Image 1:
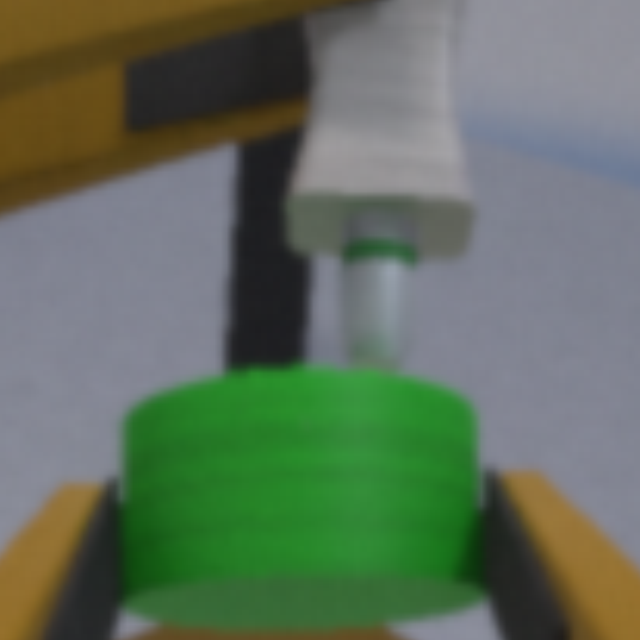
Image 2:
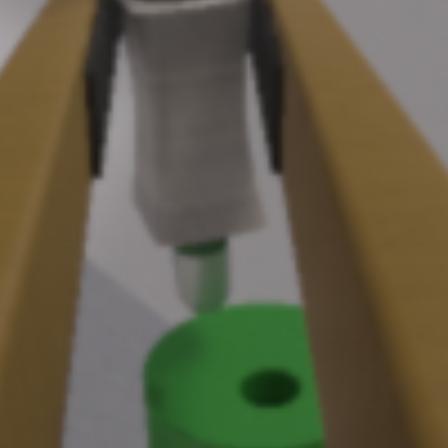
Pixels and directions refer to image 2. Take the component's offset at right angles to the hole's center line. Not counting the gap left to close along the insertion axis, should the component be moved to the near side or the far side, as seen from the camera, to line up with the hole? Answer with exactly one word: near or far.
near

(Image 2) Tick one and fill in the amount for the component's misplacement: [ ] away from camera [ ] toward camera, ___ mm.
Away from camera, 9.1 mm

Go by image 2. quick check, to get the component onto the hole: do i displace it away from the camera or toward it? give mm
toward the camera, 9.1 mm

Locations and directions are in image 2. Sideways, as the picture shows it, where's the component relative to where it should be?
Too far left

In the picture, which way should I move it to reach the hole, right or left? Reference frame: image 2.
right

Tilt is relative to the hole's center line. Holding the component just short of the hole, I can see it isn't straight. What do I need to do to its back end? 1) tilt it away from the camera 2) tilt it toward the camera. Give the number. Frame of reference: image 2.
2

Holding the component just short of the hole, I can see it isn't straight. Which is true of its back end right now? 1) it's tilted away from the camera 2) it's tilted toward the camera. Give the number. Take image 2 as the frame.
1

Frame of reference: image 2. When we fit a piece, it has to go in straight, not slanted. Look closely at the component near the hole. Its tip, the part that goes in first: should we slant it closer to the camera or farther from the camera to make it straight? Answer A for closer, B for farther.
B

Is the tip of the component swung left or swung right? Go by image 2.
It's swung right.

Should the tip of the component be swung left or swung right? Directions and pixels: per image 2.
It should be swung left.
